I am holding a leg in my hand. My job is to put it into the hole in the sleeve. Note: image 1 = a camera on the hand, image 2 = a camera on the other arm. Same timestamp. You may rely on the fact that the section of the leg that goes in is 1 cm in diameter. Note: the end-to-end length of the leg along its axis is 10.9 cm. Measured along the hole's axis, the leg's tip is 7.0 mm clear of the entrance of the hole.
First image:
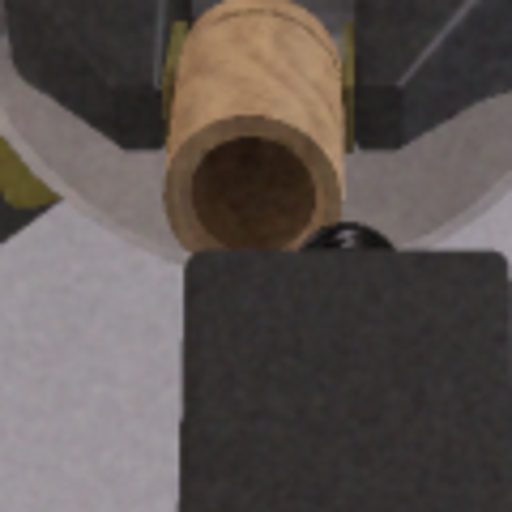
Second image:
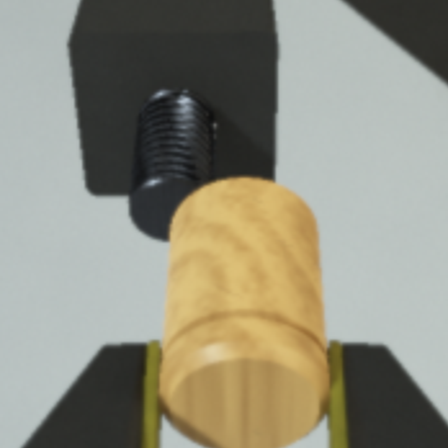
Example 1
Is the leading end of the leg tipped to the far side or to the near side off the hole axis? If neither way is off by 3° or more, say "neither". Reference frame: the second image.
neither
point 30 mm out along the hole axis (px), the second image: (244, 80)
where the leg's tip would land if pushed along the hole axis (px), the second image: (167, 254)
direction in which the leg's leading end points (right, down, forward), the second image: [0.00, 0.69, -0.72]
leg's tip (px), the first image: (347, 271)
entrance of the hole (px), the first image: (252, 201)

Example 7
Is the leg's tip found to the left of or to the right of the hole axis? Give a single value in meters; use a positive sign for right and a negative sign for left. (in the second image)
-0.0082

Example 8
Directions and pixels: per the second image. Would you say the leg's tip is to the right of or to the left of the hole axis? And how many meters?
left, 0.0082 m
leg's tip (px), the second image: (170, 212)

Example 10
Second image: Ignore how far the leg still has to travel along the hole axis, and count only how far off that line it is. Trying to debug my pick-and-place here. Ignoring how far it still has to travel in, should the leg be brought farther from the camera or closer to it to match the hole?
Closer

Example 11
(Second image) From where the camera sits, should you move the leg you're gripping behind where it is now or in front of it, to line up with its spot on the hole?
In front
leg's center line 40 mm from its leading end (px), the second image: (183, 26)
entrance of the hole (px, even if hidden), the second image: (244, 236)
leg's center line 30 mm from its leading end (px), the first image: (349, 481)
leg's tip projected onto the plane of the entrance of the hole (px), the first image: (347, 228)
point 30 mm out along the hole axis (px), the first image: (240, 400)
